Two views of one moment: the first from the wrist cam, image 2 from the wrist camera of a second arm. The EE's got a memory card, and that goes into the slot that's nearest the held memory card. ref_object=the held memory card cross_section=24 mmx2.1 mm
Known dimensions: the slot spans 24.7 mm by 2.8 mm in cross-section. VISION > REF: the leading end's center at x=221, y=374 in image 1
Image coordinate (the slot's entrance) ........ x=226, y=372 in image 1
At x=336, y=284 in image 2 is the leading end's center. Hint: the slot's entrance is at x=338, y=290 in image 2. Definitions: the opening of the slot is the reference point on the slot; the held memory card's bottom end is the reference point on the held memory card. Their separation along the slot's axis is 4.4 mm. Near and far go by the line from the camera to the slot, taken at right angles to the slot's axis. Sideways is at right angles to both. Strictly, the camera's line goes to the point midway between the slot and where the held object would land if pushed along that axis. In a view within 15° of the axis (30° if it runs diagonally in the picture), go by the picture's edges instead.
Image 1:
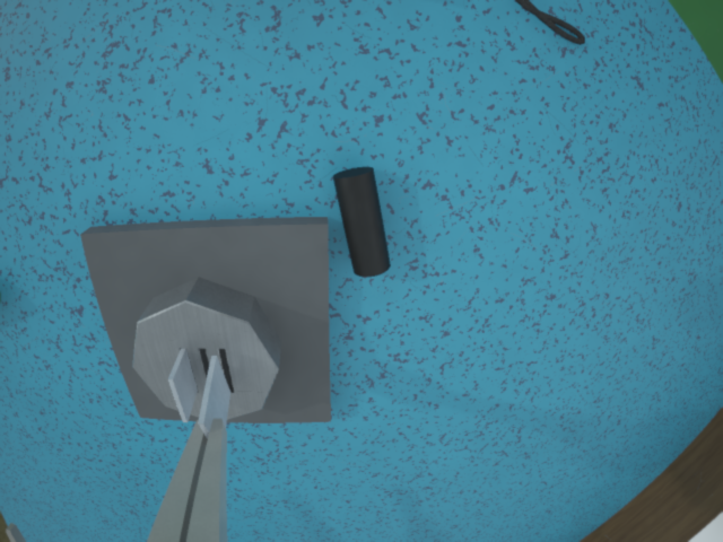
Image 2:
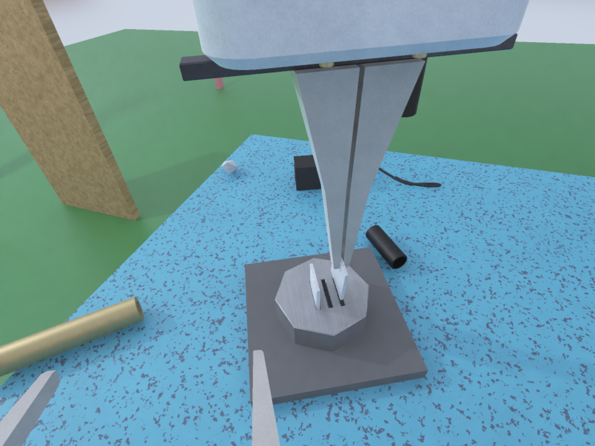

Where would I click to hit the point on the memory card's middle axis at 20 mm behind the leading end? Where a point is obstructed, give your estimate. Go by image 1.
x=214, y=414

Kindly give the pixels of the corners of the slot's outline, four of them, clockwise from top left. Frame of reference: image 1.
x=218, y=349, x=224, y=349, x=234, y=393, x=228, y=393

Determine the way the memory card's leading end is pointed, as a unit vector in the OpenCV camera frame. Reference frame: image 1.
[-0.11, -0.58, 0.81]

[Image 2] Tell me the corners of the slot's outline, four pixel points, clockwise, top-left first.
x=332, y=277, x=336, y=277, x=345, y=305, x=341, y=305

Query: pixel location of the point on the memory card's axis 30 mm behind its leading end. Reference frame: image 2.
x=340, y=261

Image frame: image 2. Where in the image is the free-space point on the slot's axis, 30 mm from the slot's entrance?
x=340, y=262

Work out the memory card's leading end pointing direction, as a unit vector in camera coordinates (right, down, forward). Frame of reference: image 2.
[0.01, 0.64, 0.77]

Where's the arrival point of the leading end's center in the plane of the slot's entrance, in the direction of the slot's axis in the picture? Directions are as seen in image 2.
x=336, y=288

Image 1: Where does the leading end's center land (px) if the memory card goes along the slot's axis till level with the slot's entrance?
x=223, y=368

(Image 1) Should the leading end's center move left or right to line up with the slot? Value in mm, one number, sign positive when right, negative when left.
2

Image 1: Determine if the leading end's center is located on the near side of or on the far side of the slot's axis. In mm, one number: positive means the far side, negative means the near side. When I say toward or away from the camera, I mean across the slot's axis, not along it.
-2

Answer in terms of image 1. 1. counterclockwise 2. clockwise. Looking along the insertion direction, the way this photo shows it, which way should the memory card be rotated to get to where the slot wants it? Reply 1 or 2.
2

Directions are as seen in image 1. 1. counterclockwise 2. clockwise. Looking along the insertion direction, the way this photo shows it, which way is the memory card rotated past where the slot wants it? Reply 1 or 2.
1

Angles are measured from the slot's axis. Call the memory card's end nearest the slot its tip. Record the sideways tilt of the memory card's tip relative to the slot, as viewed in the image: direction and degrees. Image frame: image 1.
Left, 4°

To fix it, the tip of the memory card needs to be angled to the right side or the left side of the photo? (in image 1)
It needs to be angled to the right side.

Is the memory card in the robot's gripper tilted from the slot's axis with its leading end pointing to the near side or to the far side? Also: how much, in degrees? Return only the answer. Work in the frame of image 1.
near side, 9°
